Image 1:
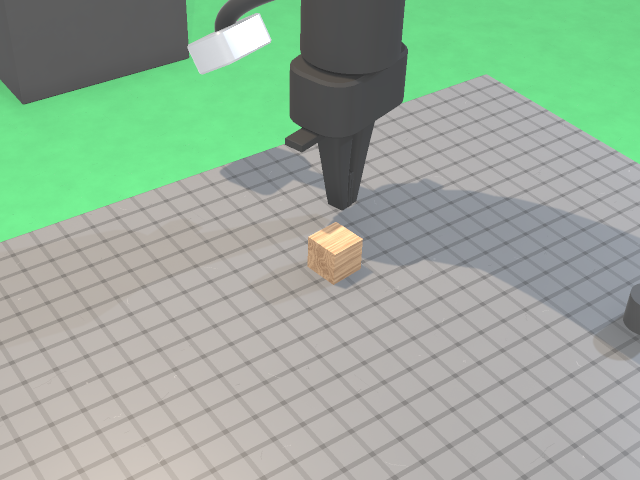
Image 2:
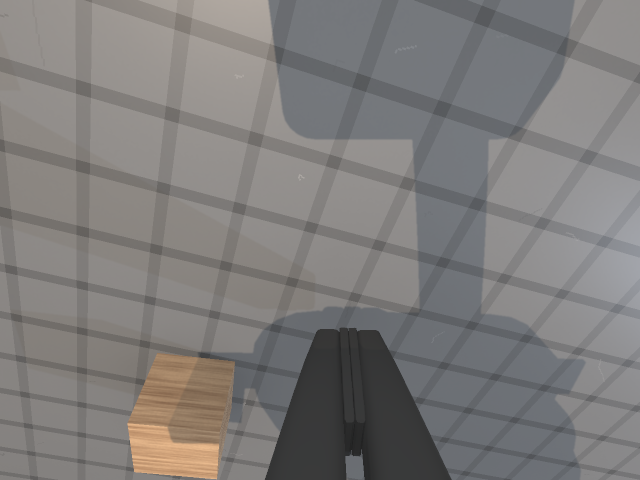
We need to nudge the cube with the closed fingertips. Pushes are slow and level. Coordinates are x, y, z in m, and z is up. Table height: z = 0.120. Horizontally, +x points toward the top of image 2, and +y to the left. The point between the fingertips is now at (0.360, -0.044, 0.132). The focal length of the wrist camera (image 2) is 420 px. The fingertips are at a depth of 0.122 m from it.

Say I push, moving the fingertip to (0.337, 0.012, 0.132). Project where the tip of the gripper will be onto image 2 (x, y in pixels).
(167, 394)

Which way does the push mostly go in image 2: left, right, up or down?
left

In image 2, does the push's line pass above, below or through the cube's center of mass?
Above it

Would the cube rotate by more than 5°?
Yes.
